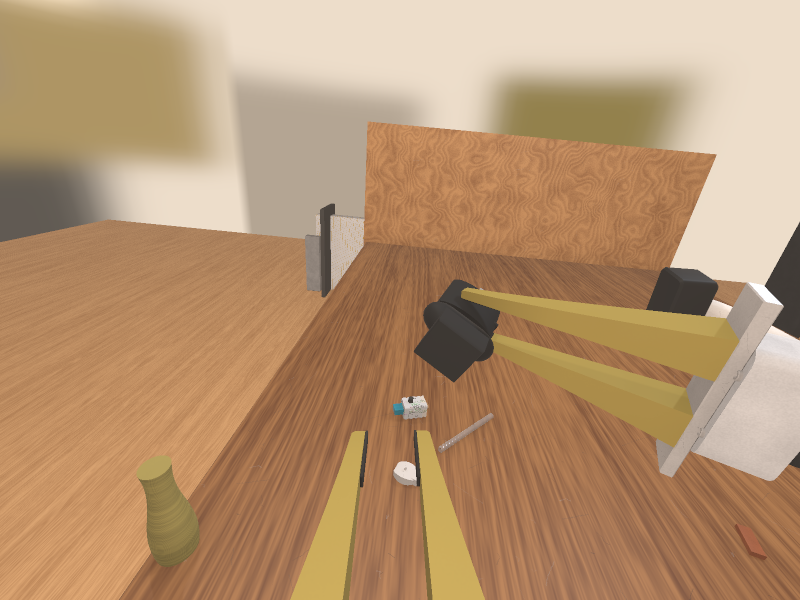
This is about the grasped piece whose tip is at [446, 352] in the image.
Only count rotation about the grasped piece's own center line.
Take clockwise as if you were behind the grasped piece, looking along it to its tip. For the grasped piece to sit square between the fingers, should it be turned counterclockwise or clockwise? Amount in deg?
26.5° clockwise
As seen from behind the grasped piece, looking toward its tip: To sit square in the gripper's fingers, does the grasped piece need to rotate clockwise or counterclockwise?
Clockwise
